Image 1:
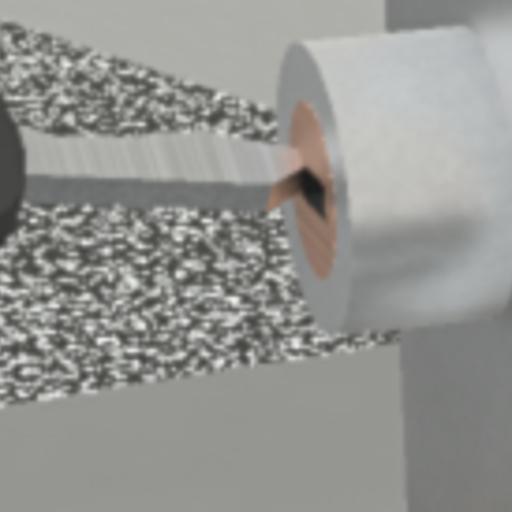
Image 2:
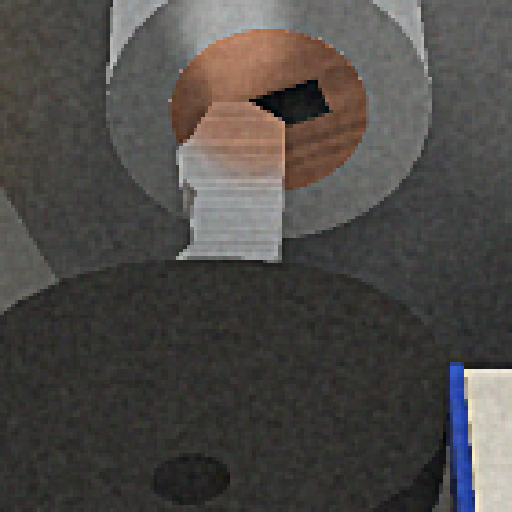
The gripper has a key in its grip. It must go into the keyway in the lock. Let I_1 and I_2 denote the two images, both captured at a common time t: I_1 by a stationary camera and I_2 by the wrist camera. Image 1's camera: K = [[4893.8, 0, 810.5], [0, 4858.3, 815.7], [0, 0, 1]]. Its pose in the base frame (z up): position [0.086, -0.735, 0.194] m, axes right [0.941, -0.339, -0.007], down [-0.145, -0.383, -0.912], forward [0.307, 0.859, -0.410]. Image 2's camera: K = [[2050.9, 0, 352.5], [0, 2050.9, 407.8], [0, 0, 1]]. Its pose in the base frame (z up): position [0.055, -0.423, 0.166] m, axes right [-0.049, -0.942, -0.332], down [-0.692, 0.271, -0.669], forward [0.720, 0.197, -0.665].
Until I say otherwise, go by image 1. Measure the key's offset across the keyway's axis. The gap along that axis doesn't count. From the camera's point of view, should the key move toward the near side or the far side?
Toward the near side.
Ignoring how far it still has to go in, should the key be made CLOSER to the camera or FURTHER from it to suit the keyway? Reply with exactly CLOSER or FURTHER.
CLOSER
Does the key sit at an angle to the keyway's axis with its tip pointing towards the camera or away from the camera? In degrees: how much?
3° away
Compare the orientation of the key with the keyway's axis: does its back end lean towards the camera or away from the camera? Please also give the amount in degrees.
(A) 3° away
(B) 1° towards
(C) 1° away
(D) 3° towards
D
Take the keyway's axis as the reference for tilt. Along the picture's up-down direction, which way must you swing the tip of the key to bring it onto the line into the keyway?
Upward
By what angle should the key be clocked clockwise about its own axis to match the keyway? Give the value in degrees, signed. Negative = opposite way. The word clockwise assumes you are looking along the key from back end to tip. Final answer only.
-20
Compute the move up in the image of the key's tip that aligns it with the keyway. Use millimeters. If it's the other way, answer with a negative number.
-1.5
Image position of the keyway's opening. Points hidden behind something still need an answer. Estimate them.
(312, 190)
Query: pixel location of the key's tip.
(299, 171)
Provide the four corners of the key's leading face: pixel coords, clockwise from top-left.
(299, 148), (305, 165), (299, 193), (293, 176)
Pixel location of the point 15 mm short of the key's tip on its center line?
(99, 163)
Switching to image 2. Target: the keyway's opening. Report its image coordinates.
(269, 112)
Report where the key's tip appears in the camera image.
(231, 117)
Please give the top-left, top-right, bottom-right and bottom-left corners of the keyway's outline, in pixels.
(207, 113), (316, 78), (331, 112), (224, 146)
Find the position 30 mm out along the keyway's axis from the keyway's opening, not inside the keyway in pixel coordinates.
(279, 425)
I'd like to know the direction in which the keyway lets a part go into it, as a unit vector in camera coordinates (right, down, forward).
[-0.05, -0.69, 0.72]
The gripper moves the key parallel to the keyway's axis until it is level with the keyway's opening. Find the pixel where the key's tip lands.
(231, 113)
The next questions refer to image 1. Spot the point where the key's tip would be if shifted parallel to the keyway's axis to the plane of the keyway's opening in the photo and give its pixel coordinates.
(304, 170)
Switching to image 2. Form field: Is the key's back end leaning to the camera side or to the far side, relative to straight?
The back end leans 8° to the camera side.
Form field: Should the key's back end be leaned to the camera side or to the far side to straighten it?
The back end should be leaned 8° to the far side.
